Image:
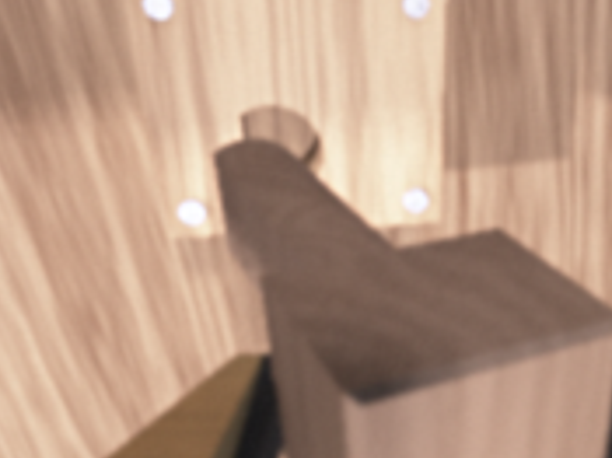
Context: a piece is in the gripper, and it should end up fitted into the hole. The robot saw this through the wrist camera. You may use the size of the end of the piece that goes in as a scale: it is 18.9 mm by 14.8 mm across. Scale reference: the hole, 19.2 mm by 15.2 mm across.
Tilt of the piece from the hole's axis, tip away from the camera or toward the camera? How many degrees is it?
away, 3°
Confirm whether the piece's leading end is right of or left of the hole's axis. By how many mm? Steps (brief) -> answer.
Tip at (252, 195), hole at (273, 154)
Gap along the axis ≈ 31.3 mm
Pushed straight in, it lands at (251, 132)
Its miss has a component of 21.0 px left
Scale that way ≈ 5.33 px/mm
Offset = 21.0 / 5.33 = 3.9 mm
Answer: left, 3.9 mm
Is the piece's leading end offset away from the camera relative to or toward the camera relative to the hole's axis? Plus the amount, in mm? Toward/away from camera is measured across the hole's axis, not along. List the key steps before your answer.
Tip at (252, 195), hole at (273, 154)
Gap along the axis ≈ 31.3 mm
Pushed straight in, it lands at (251, 132)
Its miss has a component of 21.7 px toward the camera
Scale that way ≈ 5.08 px/mm
Offset = 21.7 / 5.08 = 4.3 mm
Answer: toward, 4.3 mm
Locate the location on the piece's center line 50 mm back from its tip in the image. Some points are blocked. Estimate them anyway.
(373, 338)
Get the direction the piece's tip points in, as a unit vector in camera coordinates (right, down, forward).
[-0.47, -0.49, 0.73]
